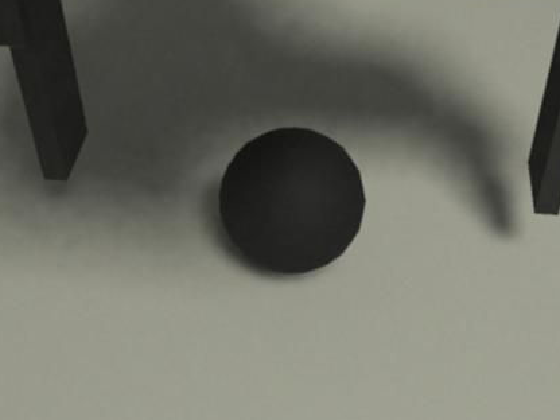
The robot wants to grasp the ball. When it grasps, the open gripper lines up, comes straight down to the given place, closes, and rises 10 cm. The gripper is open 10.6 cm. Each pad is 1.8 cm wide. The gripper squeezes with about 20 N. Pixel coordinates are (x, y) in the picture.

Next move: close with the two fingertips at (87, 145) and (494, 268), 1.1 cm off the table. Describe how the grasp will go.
It's held firmly, and lifts cleanly.
